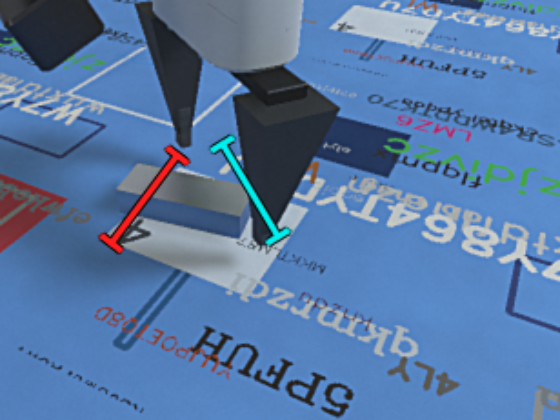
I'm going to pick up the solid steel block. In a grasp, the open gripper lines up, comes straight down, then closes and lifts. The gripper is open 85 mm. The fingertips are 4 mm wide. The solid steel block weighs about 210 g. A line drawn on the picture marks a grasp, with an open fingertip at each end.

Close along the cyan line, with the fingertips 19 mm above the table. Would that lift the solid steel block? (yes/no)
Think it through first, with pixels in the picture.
Open fingertips: (222, 144) and (278, 236)
Way in: clear.
Between the pads: nothing. They close 3 mm short of it.
Answer: no
